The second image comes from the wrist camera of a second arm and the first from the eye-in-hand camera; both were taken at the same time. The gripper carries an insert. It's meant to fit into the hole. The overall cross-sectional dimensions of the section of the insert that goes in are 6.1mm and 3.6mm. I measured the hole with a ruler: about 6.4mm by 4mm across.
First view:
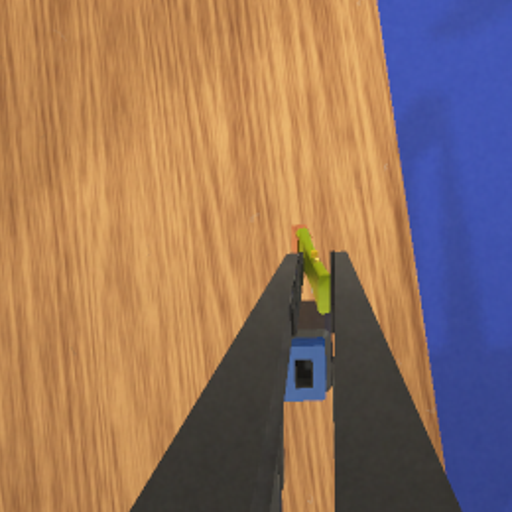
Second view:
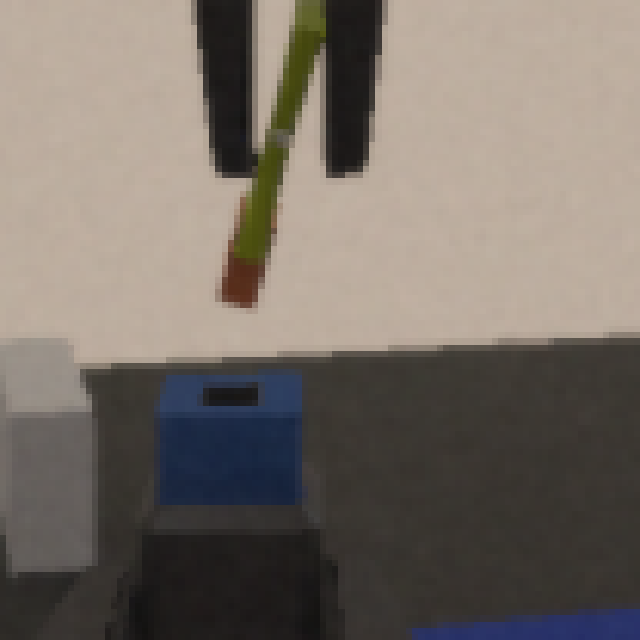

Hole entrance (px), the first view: (303, 373)
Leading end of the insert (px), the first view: (298, 235)
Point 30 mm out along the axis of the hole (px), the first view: (296, 431)
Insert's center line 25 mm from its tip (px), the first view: (321, 285)
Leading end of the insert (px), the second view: (237, 291)
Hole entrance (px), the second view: (231, 393)
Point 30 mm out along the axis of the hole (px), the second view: (228, 4)
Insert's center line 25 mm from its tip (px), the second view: (302, 50)
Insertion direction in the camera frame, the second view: [0.01, 1.00, 0.02]
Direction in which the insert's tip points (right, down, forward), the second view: [-0.25, 0.92, 0.29]
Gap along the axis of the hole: 1.4 mm
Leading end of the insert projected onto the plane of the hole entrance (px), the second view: (237, 306)
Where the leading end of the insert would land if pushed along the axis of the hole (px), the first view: (298, 234)
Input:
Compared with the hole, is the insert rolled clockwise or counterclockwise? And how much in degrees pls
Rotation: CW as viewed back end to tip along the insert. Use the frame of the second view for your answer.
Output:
0°
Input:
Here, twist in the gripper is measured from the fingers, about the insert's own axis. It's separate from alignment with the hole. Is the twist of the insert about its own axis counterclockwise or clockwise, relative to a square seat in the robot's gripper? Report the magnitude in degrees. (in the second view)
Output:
Clockwise, 2°
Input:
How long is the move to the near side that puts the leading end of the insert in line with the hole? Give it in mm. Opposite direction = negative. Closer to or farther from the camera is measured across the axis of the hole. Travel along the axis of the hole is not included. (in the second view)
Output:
34.6
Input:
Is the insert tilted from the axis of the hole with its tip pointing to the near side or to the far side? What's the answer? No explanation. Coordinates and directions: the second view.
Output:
Far side
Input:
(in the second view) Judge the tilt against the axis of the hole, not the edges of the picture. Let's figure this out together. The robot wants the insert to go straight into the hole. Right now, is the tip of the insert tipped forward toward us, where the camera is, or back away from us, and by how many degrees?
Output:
Back away from us, 17 degrees.
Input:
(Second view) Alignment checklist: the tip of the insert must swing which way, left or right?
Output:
right
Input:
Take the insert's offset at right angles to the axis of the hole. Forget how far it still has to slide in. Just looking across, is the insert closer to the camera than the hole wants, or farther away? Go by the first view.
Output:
closer
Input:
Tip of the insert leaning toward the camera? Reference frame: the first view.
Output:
Yes
